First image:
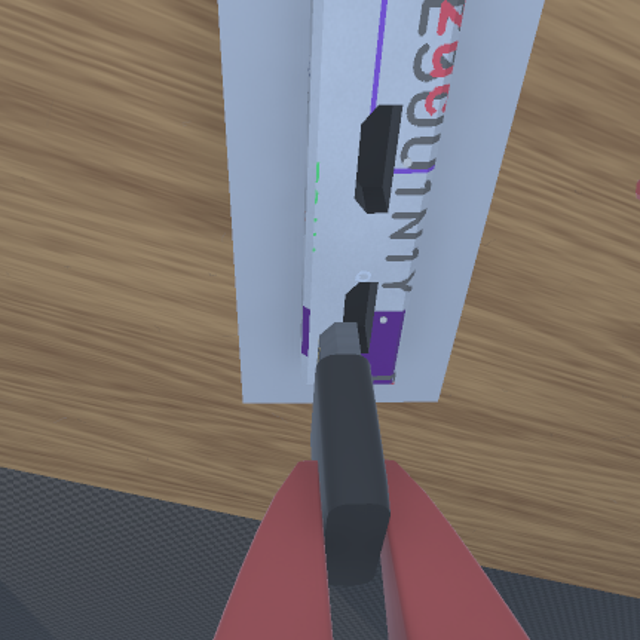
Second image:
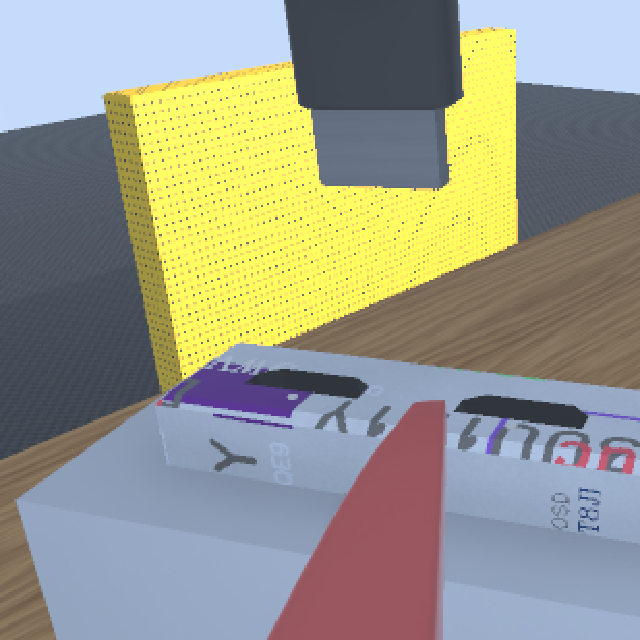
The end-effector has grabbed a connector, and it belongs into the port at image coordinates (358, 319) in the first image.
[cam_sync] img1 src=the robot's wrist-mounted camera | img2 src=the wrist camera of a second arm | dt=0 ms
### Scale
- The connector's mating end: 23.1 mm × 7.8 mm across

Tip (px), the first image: (334, 362)
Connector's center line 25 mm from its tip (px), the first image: (342, 444)
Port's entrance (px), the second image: (310, 381)
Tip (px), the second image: (388, 182)
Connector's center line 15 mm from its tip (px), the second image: (379, 93)
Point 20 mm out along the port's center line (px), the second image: (298, 282)
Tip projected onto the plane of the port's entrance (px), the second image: (400, 370)
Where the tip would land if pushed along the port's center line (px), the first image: (326, 273)
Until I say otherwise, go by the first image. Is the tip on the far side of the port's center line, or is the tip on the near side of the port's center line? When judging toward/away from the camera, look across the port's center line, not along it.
Near side
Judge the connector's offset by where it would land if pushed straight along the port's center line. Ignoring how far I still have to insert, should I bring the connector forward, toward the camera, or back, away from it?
I should bring it back.
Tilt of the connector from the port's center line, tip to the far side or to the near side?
Near side
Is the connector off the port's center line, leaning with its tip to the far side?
No
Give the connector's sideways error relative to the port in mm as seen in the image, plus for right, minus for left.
-7.2 mm
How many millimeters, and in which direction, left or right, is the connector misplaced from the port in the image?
7.2 mm, left
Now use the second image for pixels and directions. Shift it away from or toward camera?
Toward
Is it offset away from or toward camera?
Away
